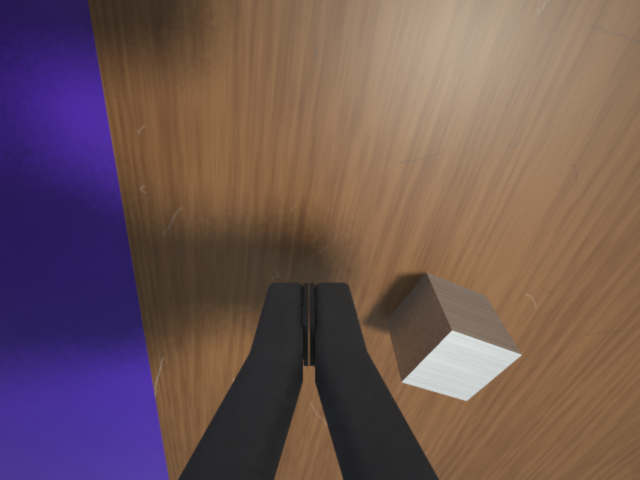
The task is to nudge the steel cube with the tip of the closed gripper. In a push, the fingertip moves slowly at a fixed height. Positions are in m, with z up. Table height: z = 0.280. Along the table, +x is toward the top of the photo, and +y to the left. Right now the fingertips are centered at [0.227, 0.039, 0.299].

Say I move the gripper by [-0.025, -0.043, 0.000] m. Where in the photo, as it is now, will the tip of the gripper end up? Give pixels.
[443, 358]

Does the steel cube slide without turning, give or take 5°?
No
